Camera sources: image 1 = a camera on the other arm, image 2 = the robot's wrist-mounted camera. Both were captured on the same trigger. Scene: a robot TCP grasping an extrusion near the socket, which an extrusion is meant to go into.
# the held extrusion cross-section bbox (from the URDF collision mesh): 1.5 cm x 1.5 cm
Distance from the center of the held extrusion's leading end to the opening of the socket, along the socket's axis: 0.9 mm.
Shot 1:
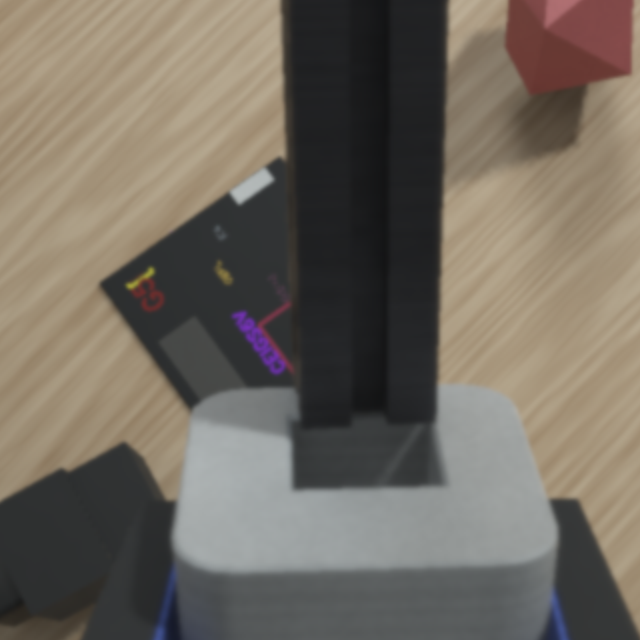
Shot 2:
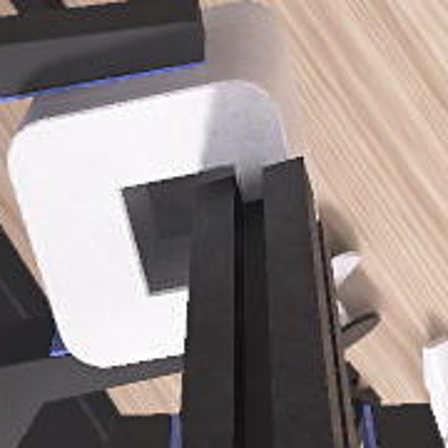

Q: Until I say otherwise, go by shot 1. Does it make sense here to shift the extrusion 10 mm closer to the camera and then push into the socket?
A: No. Tilt the extrusion's back end 2 degrees closer to the camera, pivoting on its leading end. Roll it 4 degrees clockwise, as seen from its back end. Then make that move, and guide it straight in.
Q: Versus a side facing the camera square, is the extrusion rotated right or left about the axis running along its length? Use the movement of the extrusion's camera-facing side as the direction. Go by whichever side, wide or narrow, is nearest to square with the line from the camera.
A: Right
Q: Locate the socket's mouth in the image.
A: x=364, y=448
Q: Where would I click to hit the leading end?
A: x=362, y=398
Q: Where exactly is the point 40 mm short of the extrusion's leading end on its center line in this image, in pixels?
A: x=360, y=30
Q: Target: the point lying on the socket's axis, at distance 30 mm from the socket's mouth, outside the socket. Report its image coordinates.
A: x=364, y=174
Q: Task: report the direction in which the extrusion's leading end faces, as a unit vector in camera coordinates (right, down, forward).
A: [0.00, 0.87, 0.49]
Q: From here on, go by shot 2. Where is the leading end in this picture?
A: x=264, y=221
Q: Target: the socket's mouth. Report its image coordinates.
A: x=190, y=231
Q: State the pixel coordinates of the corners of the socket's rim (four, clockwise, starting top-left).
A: x=119, y=189, x=233, y=166, x=259, y=273, x=149, y=294
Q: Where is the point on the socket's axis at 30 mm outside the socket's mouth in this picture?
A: x=174, y=326
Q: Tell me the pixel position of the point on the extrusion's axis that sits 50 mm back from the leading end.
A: x=270, y=391
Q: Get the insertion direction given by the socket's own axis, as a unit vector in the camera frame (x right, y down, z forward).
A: [0.03, -0.52, 0.86]
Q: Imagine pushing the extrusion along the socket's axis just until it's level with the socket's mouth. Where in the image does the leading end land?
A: x=264, y=219
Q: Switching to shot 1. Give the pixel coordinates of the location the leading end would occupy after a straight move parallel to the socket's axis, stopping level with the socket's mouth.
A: x=362, y=405
